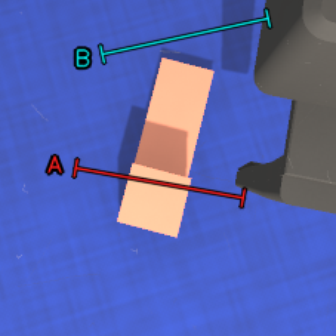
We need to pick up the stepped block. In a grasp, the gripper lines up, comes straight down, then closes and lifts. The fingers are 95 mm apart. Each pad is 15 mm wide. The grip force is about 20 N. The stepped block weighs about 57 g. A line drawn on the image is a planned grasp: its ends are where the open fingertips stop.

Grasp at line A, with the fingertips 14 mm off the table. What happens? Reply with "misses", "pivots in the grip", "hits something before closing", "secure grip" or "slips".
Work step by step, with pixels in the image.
Open fingertips: [75, 168] and [243, 197]
Way in: clear.
The fingers overlap it by 31 mm from their tips.
Width at the pads: 31 mm
Once gripped, the pads press on it head-on.
Weight: about 57 g
Center of mass: [160, 173], 4 mm horizontally from the middle of where it's gripped
The pads can hold that.
Answer: secure grip
